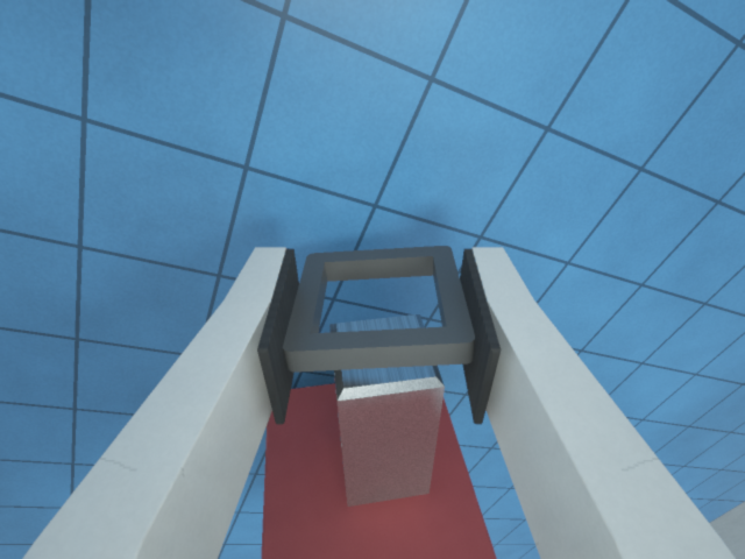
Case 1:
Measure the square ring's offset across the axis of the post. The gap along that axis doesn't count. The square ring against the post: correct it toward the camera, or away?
toward the camera
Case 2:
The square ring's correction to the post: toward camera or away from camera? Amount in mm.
Toward camera, 8 mm.
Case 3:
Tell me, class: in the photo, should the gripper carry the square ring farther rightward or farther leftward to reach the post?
It should carry it farther rightward.
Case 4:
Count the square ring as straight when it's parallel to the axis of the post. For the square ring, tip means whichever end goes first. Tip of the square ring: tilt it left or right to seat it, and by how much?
Left by 4°
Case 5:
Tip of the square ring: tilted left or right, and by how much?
Right by 4°
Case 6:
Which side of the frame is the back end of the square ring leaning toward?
Left
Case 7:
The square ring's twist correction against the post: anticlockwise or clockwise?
The twist correction is anticlockwise.
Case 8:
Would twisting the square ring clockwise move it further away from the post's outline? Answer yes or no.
Yes
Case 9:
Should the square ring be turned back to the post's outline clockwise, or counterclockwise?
counterclockwise
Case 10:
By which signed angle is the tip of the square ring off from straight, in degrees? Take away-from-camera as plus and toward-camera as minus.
-5°
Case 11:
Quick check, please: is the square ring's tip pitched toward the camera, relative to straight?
Yes
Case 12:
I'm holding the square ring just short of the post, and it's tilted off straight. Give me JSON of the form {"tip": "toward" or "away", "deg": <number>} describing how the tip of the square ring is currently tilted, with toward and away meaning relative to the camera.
{"tip": "toward", "deg": 5}
